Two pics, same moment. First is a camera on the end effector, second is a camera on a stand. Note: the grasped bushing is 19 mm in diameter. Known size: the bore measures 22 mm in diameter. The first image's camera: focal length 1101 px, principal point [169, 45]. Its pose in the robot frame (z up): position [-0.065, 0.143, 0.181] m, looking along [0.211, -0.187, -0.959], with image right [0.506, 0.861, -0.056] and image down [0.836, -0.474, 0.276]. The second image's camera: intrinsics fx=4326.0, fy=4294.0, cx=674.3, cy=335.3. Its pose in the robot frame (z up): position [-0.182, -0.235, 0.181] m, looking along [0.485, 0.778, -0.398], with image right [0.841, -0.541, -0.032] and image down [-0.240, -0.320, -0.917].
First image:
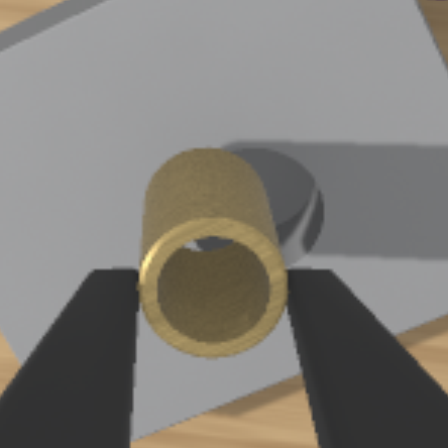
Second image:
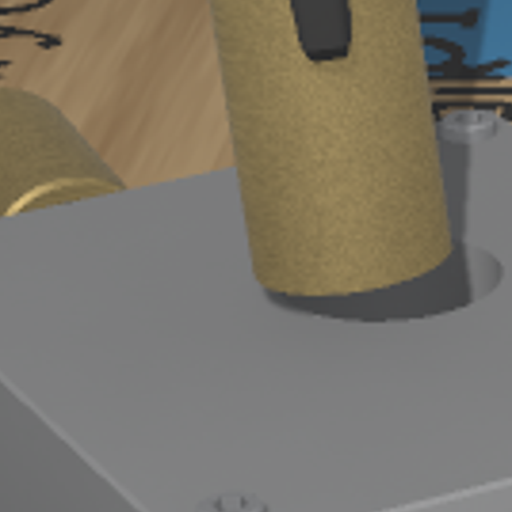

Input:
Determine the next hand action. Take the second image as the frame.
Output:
Swing the grasped bushing's tail end 5° right and 3° to the near side, pivoting on its tip. Move the grasped bushing 3.5 mm right and 7.5 mm to the far side. Then push it straight in.
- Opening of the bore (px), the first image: [254, 212]
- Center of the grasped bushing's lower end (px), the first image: [205, 206]
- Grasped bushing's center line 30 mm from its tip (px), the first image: [213, 286]
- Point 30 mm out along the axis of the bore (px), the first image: [258, 307]
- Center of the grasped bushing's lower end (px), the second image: [352, 259]
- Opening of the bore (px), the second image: [390, 277]
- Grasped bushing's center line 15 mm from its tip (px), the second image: [329, 111]
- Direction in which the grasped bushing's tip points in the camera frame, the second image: [0.12, 0.93, 0.35]
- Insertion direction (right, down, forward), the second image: [0.03, 0.92, 0.40]
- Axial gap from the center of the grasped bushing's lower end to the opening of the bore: 5.2 mm
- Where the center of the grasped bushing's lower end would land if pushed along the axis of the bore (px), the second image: [356, 309]
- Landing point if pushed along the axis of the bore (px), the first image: [206, 193]
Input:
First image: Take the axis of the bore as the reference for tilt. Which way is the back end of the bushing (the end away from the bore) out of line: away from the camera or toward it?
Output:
Toward it
